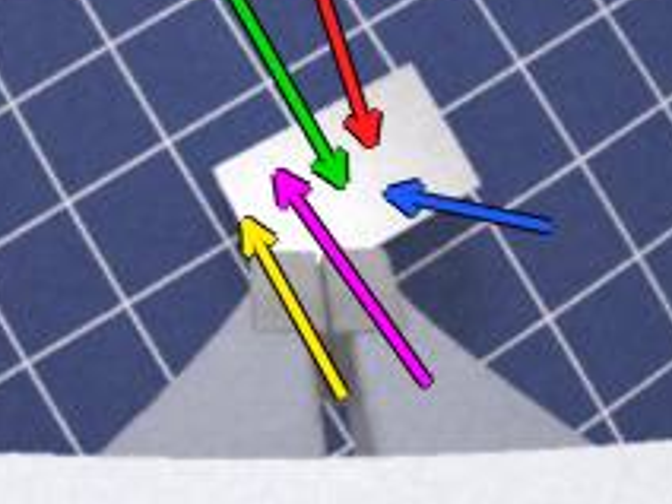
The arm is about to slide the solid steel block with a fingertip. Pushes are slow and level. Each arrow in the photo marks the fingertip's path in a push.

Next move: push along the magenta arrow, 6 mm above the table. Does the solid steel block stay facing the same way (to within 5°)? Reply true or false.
false
